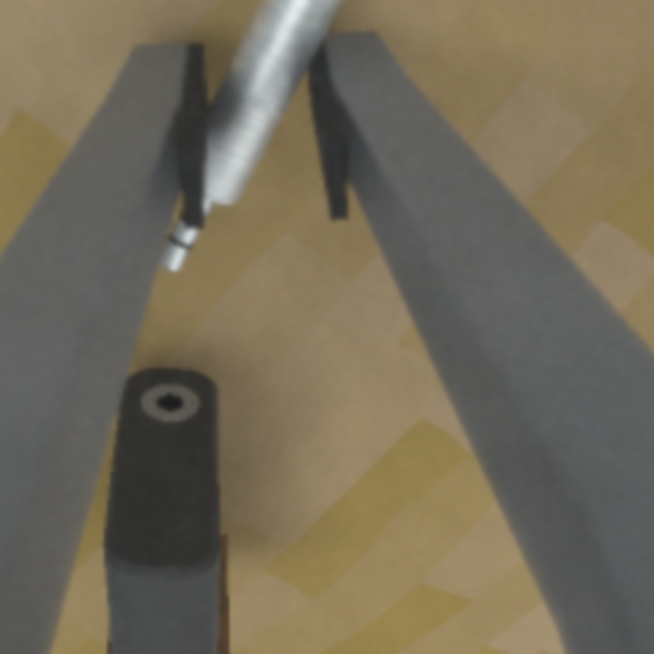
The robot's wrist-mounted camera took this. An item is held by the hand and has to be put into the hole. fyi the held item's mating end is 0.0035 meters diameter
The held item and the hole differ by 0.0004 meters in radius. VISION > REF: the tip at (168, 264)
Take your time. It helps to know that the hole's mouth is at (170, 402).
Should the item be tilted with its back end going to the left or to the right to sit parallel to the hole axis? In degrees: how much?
Left, 22 degrees
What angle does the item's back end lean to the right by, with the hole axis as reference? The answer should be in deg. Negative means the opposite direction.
+22
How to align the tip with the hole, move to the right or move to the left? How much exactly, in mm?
0 mm
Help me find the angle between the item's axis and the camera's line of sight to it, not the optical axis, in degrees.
58 degrees
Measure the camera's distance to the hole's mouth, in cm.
15.8 cm
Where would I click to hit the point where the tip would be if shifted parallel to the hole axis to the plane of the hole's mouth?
(168, 400)
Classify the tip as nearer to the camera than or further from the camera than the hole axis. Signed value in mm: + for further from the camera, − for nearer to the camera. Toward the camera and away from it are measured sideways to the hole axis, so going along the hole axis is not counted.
+1
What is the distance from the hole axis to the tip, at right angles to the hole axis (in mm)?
1 mm
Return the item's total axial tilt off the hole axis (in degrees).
22 degrees
